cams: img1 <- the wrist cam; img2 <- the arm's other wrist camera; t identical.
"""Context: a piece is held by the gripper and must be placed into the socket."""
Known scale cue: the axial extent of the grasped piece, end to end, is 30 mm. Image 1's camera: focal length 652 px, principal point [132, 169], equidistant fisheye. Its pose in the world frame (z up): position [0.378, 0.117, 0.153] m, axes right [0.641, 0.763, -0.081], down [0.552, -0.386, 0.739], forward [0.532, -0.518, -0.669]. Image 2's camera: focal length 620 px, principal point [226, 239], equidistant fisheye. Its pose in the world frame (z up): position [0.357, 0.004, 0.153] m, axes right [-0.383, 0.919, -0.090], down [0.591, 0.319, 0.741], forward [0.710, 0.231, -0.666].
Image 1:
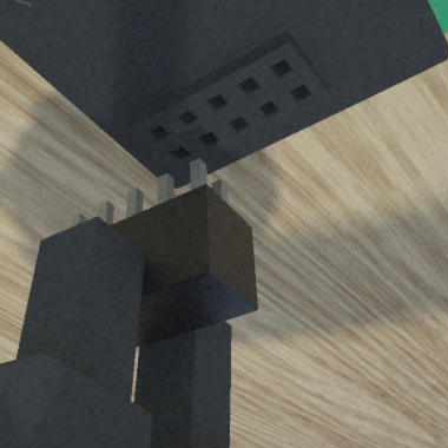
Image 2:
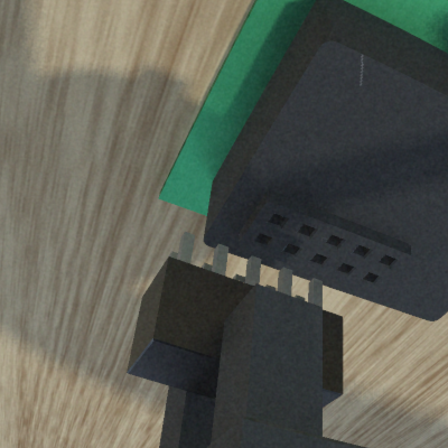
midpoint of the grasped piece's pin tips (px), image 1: [146, 201]
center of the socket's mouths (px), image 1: [228, 114]
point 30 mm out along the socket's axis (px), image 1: [231, 224]
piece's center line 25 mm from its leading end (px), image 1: [143, 302]
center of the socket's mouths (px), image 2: [326, 251]
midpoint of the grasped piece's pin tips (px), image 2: [246, 269]
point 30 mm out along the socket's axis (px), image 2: [328, 352]
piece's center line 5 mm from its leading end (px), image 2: [244, 287]
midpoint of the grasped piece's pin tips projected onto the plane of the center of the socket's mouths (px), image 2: [250, 223]
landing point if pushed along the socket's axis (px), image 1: [150, 153]

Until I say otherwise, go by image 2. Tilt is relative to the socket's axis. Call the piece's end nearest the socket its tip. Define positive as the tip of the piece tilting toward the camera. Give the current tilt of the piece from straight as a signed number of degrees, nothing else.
3

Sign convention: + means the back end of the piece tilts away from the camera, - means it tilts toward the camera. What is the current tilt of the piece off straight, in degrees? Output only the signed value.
+3

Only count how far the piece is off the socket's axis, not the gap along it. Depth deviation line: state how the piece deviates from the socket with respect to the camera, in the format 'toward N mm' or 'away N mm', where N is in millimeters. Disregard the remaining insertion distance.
toward 9.6 mm

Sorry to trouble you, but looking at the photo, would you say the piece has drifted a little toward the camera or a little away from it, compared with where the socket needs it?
toward

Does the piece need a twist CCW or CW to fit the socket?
It needs a 2° twist CCW.

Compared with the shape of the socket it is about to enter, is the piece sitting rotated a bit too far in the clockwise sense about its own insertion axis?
Yes
